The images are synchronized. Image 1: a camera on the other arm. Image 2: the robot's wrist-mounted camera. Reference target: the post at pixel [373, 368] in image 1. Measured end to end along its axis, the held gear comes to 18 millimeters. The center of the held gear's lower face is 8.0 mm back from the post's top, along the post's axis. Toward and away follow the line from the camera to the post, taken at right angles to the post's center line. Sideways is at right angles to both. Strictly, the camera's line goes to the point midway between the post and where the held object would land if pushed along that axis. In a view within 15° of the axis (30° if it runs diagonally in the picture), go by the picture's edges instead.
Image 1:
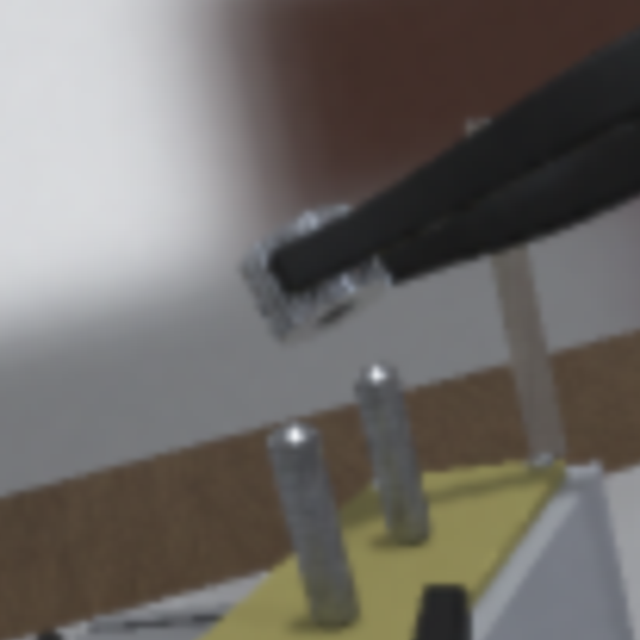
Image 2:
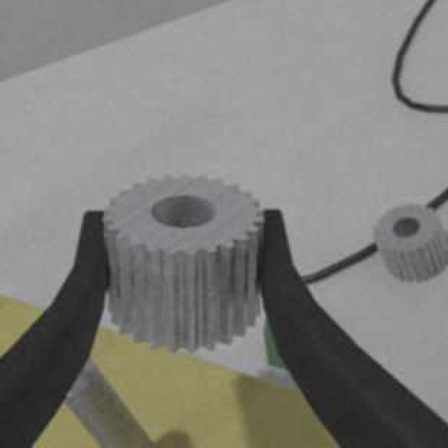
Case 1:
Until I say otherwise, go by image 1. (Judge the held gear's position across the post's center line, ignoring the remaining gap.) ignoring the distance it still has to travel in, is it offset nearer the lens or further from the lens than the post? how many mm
further from the lens, 24.8 mm
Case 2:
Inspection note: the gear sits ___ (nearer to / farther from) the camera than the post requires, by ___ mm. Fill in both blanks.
Farther from, 24.8 mm
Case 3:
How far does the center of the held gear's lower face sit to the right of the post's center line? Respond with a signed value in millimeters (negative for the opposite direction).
-4.9
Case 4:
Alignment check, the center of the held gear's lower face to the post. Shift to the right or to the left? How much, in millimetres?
4.9 mm right
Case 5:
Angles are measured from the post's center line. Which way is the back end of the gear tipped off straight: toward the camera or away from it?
The back end is tipped away from the camera.
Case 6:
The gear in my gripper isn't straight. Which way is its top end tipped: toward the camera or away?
Away from the camera.
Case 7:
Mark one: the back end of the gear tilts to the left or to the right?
left
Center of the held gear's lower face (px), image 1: (335, 313)
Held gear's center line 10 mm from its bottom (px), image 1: (311, 271)
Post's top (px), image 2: (70, 370)
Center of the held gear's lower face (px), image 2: (184, 304)
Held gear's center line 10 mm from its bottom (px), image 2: (183, 253)
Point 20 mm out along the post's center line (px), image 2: (15, 300)
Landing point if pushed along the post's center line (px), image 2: (201, 333)
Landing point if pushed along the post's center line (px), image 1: (344, 352)
